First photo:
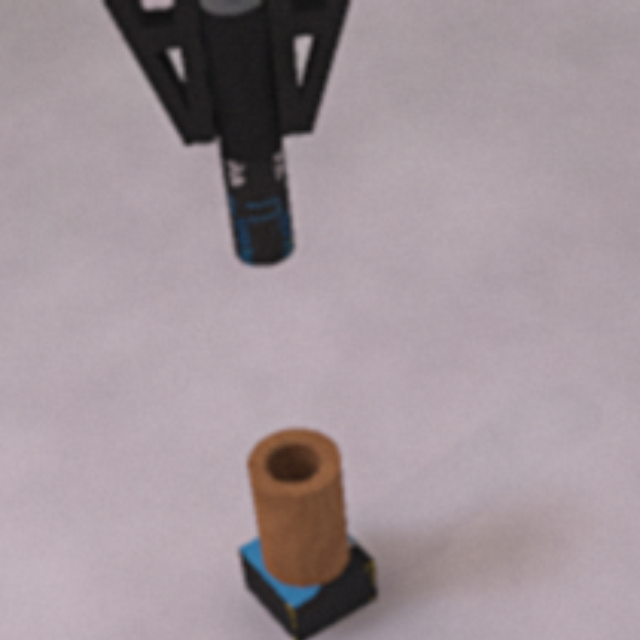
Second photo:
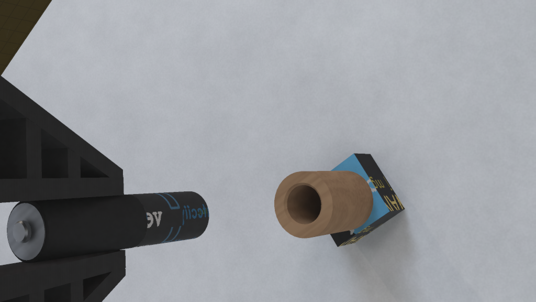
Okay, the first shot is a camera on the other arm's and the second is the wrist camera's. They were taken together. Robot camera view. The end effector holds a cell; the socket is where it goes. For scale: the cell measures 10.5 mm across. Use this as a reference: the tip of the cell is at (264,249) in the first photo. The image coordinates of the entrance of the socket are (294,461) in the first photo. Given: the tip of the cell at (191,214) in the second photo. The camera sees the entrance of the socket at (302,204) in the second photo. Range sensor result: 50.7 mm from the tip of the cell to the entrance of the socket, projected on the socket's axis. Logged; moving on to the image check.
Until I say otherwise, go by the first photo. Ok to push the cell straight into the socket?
Yes. It's lined up and straight, so guide it straight in.
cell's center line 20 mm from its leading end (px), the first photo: (251,144)
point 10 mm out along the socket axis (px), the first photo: (289,424)
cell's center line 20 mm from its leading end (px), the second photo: (127,221)
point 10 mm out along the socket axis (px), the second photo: (284,206)
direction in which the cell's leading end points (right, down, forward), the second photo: [0.53, 0.02, 0.85]
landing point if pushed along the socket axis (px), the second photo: (302,203)
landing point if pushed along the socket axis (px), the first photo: (292,461)
